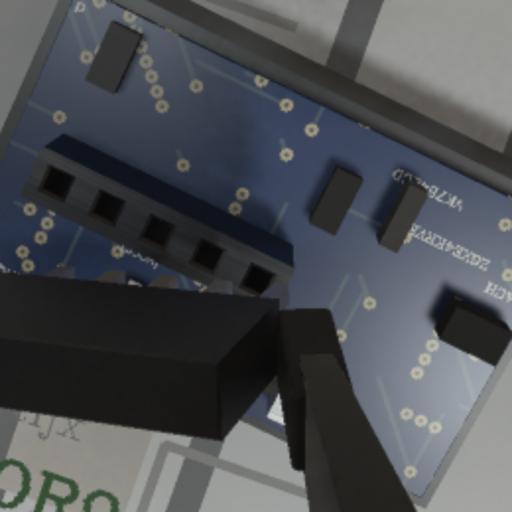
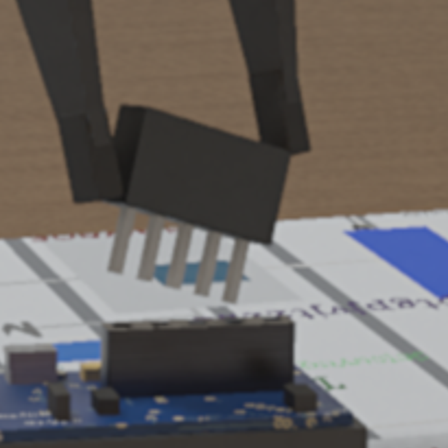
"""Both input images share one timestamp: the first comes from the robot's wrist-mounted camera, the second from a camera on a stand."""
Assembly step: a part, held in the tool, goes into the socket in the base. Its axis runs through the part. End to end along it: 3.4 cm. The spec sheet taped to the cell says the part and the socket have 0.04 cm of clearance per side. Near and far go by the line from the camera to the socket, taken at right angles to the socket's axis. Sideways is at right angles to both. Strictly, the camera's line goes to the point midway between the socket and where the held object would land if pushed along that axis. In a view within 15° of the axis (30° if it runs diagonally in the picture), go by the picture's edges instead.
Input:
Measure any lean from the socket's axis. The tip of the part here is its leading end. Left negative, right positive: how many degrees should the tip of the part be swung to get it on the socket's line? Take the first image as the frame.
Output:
-15°
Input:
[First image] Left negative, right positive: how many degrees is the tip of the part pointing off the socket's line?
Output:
15°
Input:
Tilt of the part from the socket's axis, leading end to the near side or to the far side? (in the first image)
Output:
Near side
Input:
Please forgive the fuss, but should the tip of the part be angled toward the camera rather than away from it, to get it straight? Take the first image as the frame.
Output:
No
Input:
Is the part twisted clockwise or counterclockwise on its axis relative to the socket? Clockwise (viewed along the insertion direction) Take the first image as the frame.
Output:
Counterclockwise
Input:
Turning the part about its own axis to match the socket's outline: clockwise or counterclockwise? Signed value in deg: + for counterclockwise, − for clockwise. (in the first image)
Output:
-27
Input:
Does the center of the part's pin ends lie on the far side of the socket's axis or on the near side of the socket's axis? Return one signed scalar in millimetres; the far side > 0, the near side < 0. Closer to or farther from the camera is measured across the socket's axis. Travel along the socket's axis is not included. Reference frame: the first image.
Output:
4.3
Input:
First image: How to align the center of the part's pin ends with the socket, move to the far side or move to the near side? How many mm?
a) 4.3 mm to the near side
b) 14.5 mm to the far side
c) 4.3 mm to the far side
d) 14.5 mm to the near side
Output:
a
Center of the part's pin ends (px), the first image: [169, 283]
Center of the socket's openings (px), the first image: [157, 232]
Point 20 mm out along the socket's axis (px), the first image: [140, 268]
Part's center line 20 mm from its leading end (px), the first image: [104, 334]
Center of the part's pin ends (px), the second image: [172, 288]
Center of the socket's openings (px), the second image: [198, 322]
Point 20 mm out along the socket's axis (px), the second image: [198, 227]
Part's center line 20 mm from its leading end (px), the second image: [193, 194]
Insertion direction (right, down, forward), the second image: [0.00, 0.96, 0.27]
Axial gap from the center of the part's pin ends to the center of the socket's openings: 6.5 mm
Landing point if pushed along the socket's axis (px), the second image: [172, 319]
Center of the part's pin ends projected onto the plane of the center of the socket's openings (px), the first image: [174, 271]
